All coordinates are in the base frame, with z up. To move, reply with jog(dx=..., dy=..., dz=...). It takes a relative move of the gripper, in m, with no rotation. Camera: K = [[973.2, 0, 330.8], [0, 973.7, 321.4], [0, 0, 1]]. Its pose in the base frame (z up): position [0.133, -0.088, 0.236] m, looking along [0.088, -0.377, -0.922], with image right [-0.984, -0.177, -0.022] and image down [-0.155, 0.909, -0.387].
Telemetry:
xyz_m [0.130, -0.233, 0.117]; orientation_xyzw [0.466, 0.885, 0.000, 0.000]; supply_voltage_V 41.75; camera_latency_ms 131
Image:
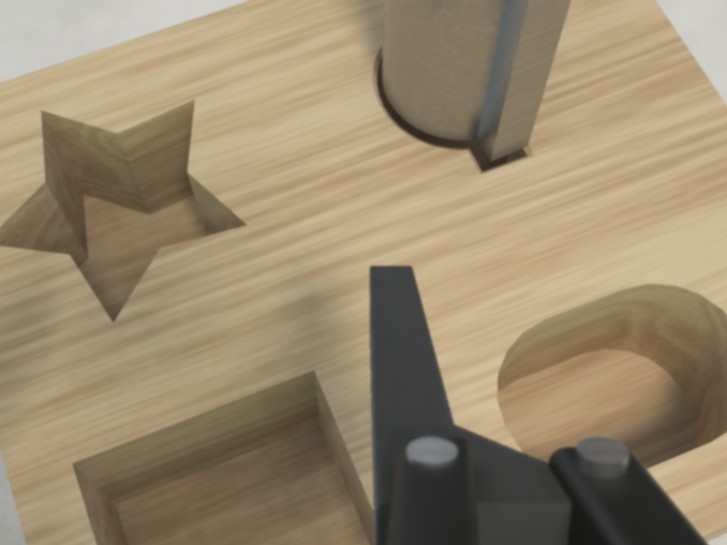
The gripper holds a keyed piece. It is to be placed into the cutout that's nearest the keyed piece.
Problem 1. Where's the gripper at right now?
[0.130, -0.233, 0.117]
